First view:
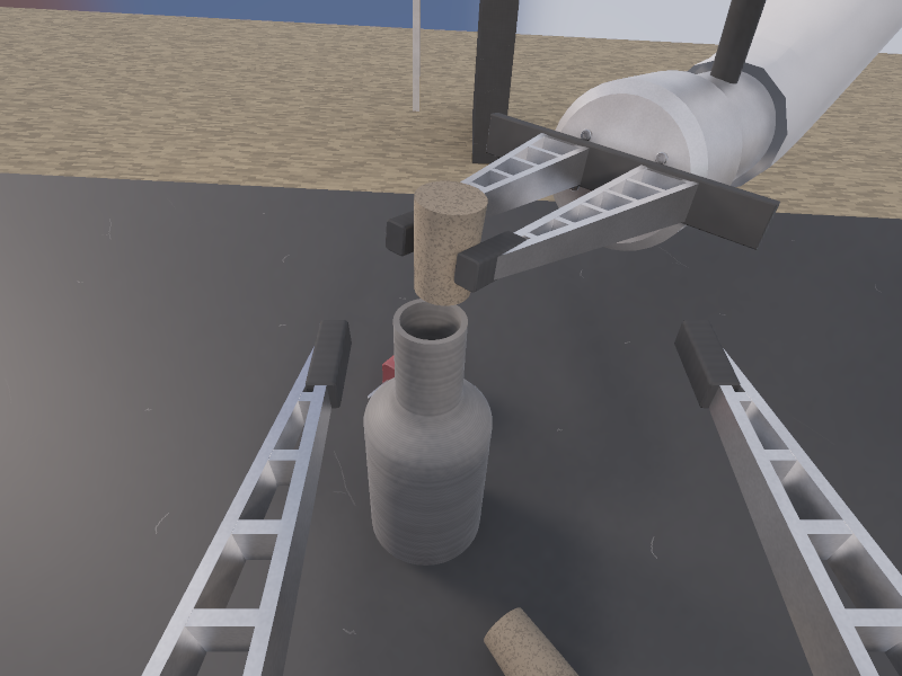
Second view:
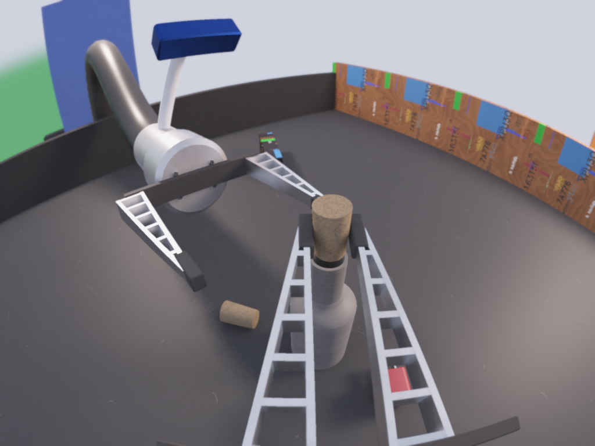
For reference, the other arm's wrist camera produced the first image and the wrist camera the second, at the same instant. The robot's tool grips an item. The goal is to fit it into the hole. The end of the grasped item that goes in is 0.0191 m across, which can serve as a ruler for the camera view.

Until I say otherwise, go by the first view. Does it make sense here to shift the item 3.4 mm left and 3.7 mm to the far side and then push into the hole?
Not yet. That move goes the wrong way. Tilt the item's top 3 degrees left, pivoting on its leading end. Move the item 3.4 mm left and 3.7 mm to the near side. Then push it straight in.
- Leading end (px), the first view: (442, 288)
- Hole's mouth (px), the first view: (430, 320)
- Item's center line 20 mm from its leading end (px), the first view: (447, 231)
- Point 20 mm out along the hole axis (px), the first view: (431, 266)
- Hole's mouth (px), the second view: (328, 256)
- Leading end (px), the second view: (329, 250)
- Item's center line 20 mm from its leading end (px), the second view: (331, 222)
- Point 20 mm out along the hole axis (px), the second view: (331, 230)
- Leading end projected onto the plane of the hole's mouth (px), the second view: (328, 262)
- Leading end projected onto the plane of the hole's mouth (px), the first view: (441, 313)
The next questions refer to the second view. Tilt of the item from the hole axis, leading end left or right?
Right
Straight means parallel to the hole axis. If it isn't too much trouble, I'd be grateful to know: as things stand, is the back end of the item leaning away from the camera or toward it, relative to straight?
Toward
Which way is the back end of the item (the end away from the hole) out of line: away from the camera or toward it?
Toward it
